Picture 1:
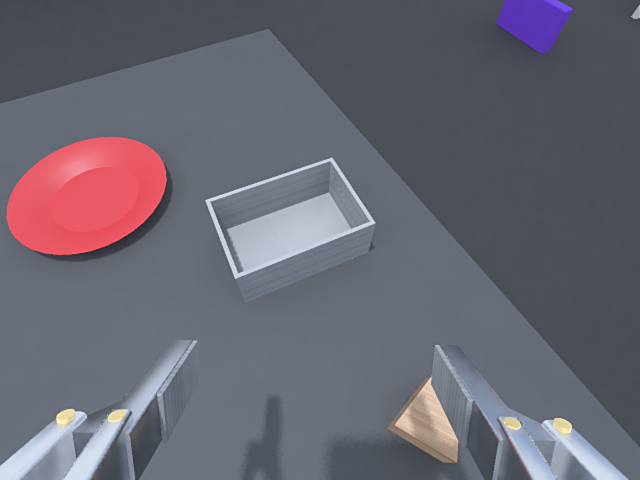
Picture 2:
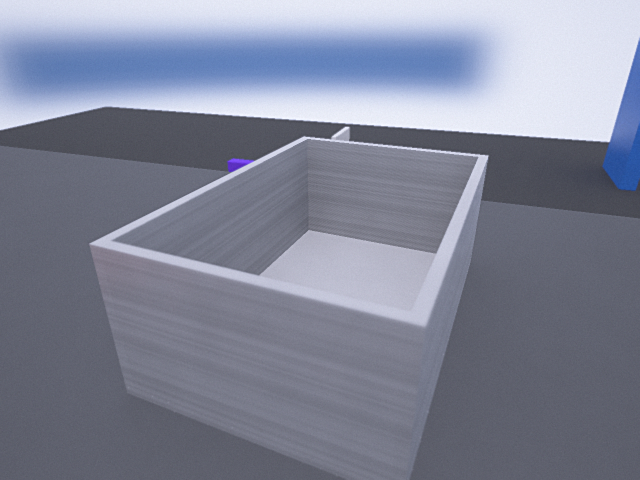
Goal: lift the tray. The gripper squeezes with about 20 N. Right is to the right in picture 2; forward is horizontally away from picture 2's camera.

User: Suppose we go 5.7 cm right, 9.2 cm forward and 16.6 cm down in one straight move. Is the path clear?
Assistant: Yes
